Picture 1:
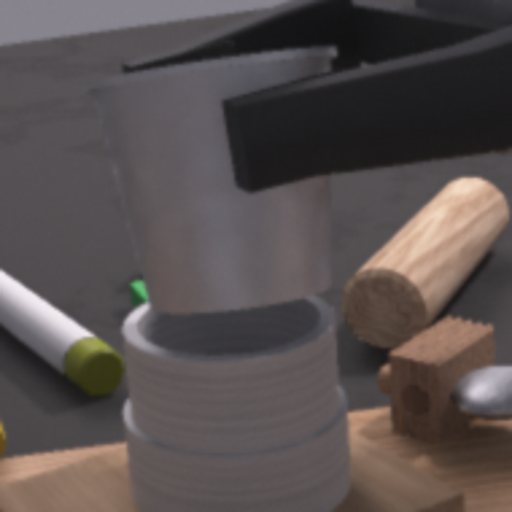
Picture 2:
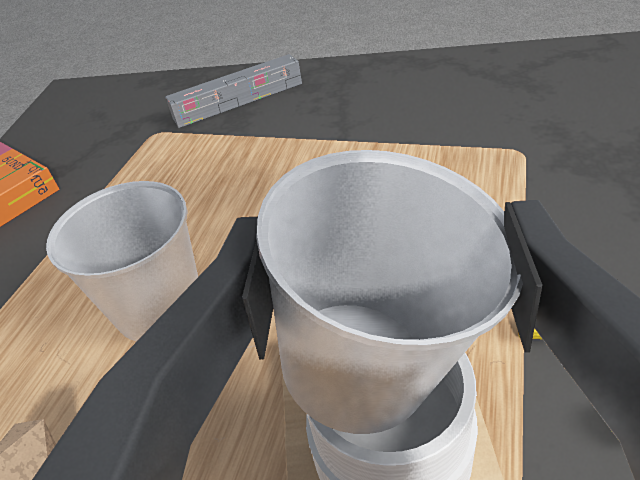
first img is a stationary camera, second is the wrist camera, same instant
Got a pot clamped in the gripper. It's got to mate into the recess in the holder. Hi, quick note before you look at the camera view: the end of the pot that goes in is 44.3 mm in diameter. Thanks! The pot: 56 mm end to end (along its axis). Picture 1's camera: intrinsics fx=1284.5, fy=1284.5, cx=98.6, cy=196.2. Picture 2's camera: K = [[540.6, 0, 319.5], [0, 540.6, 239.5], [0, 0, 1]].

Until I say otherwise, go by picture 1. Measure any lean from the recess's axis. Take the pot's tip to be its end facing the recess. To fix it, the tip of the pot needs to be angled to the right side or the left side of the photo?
It needs to be angled to the left side.
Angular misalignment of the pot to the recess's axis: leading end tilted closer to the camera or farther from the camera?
closer
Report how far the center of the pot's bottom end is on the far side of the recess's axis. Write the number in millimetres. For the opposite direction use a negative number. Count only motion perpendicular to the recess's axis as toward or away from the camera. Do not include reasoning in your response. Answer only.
-8.7
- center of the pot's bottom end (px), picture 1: [240, 296]
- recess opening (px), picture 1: [227, 319]
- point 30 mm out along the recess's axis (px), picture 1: [219, 205]
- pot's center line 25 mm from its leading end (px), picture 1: [226, 194]
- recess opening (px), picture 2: [387, 379]
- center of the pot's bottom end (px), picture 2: [354, 363]
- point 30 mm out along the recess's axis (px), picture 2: [382, 319]
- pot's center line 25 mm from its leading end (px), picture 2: [368, 313]
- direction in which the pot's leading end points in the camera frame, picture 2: [-0.10, 0.70, 0.71]
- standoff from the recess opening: 9.2 mm
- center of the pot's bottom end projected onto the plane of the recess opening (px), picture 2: [357, 379]
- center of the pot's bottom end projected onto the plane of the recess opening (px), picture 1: [242, 331]
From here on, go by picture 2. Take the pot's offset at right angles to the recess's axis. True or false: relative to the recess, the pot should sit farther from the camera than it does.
False
